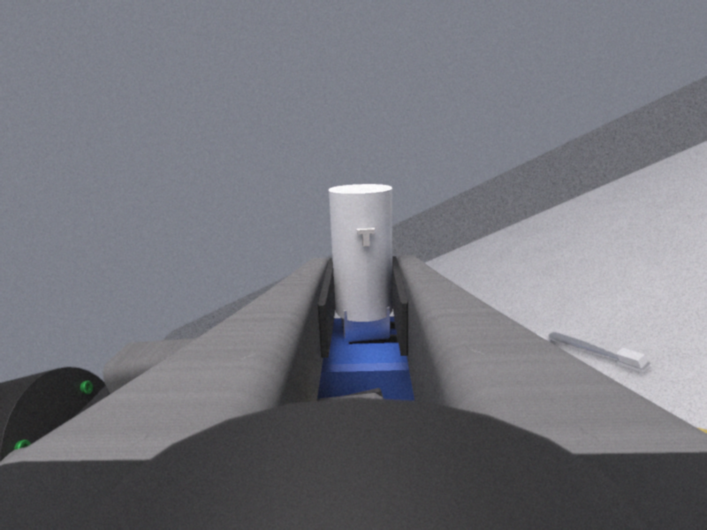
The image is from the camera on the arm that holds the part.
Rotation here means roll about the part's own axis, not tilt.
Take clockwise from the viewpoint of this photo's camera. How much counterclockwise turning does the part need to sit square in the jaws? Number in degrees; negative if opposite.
-8

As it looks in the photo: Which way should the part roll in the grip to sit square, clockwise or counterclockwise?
Clockwise
